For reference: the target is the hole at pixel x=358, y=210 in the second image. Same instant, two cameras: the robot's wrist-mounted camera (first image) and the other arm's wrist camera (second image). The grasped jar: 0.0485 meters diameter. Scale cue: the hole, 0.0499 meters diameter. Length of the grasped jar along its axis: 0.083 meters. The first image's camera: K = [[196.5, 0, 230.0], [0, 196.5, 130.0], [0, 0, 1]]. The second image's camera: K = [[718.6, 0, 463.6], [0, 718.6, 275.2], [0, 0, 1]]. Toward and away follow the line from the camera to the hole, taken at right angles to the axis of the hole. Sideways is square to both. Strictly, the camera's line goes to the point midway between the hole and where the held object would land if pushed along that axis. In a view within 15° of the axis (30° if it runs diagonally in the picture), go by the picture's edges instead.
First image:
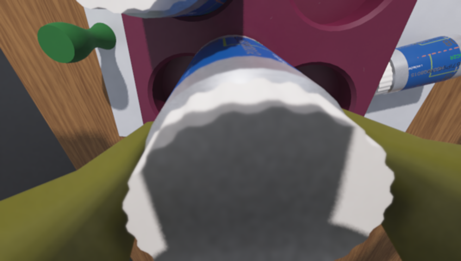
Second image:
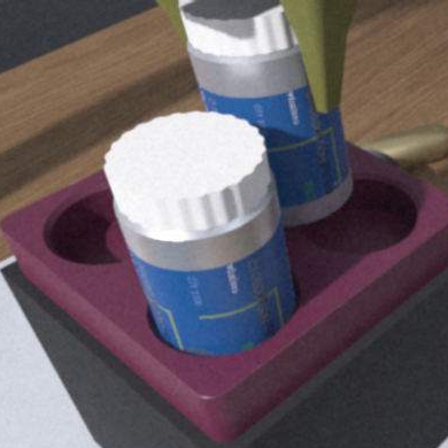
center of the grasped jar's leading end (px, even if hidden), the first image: [232, 84]
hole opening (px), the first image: [192, 100]
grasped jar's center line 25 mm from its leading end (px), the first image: [236, 101]
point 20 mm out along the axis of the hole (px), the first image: [184, 115]
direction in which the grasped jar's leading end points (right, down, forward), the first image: [-0.05, -0.51, 0.86]
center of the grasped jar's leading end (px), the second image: [295, 194]
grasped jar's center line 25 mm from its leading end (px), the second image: [282, 142]
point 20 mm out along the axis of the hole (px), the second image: [355, 171]
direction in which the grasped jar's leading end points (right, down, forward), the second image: [0.04, 0.75, 0.66]
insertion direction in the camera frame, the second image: [-0.05, 0.72, 0.69]
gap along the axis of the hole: 3.9 mm
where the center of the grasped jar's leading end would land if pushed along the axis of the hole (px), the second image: [296, 202]
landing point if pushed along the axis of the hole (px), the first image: [233, 81]
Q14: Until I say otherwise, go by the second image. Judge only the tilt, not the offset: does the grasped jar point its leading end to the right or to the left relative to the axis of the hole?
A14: right
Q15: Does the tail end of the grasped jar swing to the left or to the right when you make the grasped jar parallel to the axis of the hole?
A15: right
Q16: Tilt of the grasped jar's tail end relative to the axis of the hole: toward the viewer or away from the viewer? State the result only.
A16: away
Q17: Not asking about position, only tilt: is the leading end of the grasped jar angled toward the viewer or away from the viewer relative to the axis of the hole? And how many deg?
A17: 4° toward
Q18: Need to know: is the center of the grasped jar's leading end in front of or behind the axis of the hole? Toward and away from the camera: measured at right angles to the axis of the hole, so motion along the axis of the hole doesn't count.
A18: behind
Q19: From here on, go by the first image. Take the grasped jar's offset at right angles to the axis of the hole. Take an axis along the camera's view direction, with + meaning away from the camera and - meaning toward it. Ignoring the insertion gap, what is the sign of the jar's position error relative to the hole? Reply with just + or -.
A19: -
